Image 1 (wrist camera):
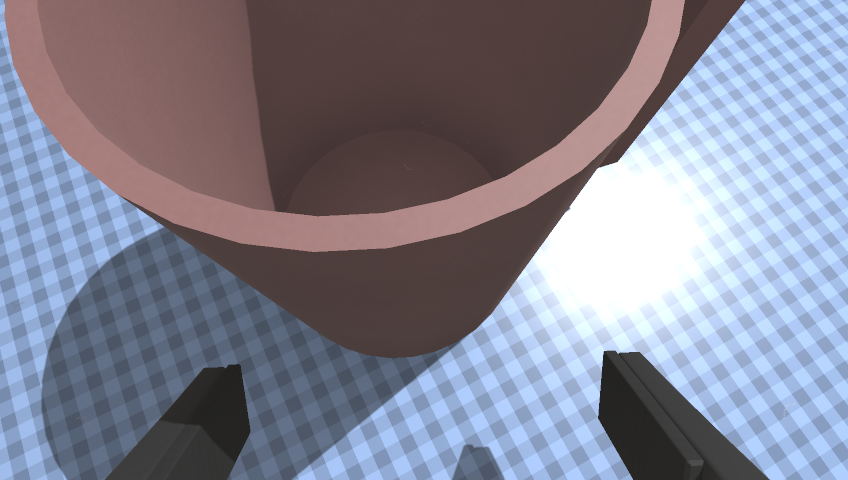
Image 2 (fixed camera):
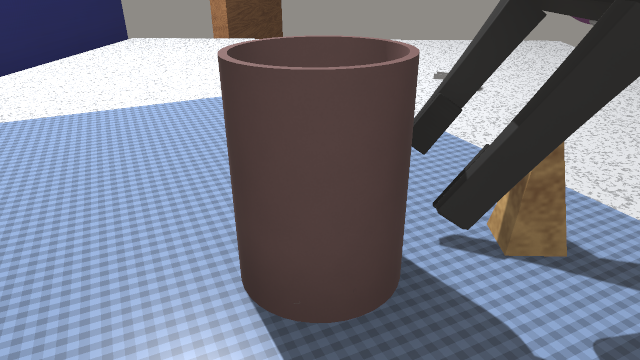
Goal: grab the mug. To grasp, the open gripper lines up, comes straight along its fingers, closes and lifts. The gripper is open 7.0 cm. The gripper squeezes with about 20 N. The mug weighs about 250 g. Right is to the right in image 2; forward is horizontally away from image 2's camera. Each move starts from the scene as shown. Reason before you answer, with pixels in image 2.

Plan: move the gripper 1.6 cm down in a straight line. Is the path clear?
Path of the gripper's tip: (427, 175) to (424, 206)
Height above the table: 4.6 cm to 3.0 cm
Nothing is in the way.
Answer: Yes

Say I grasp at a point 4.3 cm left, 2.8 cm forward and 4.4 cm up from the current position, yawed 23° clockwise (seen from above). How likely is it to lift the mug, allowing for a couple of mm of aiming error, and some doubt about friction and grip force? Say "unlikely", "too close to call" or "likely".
Open fingertips: (300, 83) and (357, 54)
Their height above the table: 9.0 cm
Way in: clear.
The fingers overlap it by 2.2 cm from their tips.
Width at the pads: 0.6 cm
Once gripped, the pads press on it about 10° from head-on.
Weight: about 250 g
Center of mass: (316, 177)
The pads can hold that.
Answer: likely

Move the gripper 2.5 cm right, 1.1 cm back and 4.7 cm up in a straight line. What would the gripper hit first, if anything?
Path of the gripper's tip: (427, 175) to (508, 79)
Height above the table: 4.6 cm to 9.3 cm
Nothing is in the way.
Answer: Nothing

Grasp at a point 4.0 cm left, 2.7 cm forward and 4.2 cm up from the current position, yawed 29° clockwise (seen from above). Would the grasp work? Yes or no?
Open fingertips: (302, 89) and (368, 60)
Their height above the table: 8.8 cm
Way in: clear.
The fingers overlap it by 2.5 cm from their tips.
Width at the pads: 0.6 cm
Once gripped, the pads press on it about 10° from head-on.
Weight: about 250 g
Center of mass: (316, 177)
The pads can hold that.
Answer: Yes

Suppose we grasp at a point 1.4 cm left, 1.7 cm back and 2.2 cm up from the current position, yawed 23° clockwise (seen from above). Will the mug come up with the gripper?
Open fingertips: (383, 179) and (424, 120)
Their height above the table: 6.8 cm
Way in: clear.
The fingers overlap it by 1.3 cm from their tips.
They meet a corner or a slope.
That's too steep for friction to hold.
Answer: No.

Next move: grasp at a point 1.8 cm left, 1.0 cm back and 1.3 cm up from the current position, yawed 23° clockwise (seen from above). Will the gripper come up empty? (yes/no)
Open fingertips: (368, 193) and (411, 133)
Their height above the table: 5.9 cm
Way in: a finger hits the mug at (362, 168).
Answer: yes
